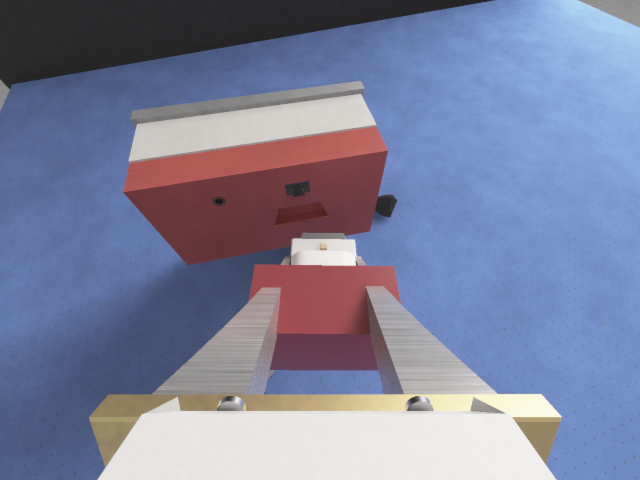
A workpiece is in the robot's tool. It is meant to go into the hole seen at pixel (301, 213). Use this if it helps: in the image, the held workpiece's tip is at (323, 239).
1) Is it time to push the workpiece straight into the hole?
No. Tilt the workpiece's back end 11.3° right and 6.1° farther from the camera, pivoting on its tip. Turn it 2.6° counterclockwise, as seen from its back end. Shift the workpiece 0.94 cm left and 1.02 cm farther from the camera. Then push it straight in.
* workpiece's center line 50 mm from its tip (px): (323, 326)
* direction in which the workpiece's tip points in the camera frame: [0.00, -0.79, 0.61]
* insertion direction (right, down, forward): [-0.21, -0.82, 0.53]
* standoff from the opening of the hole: 2.93 cm
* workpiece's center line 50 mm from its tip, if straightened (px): (345, 326)
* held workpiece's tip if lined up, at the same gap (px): (309, 252)
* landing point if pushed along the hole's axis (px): (313, 200)
